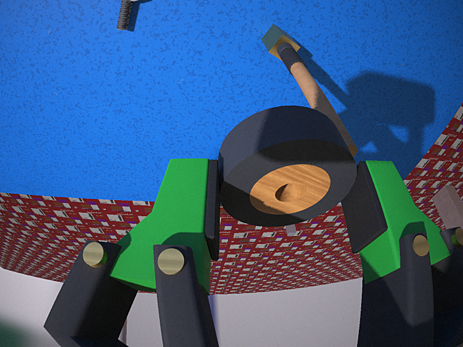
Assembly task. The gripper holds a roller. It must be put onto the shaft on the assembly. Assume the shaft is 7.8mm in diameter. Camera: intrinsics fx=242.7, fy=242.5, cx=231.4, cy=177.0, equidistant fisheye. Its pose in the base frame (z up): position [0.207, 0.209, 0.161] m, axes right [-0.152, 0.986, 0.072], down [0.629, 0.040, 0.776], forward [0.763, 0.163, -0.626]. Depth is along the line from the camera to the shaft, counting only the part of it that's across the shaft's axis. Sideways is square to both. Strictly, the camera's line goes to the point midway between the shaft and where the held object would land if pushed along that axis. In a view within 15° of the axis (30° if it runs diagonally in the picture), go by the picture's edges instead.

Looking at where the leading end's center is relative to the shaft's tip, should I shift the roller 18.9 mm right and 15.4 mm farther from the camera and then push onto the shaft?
Yes. It's already straight, so go ahead.

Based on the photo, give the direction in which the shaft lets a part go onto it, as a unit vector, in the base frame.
[0.00, 0.00, -1.00]

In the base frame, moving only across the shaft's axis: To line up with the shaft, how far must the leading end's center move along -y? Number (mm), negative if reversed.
-24.4

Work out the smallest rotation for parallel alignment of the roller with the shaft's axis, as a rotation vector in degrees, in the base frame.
[0, 1, 0]
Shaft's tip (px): (346, 153)
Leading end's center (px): (280, 156)
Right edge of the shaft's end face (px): (357, 149)
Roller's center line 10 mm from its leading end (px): (288, 184)
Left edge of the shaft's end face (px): (336, 157)
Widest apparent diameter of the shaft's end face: 23 px
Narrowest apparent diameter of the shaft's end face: 14 px
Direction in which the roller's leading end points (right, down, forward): [-0.07, -0.77, 0.64]

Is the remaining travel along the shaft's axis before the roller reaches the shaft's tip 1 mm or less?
No
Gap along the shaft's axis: 3.9 mm
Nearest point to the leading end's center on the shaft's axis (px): (351, 162)
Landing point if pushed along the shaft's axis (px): (278, 146)
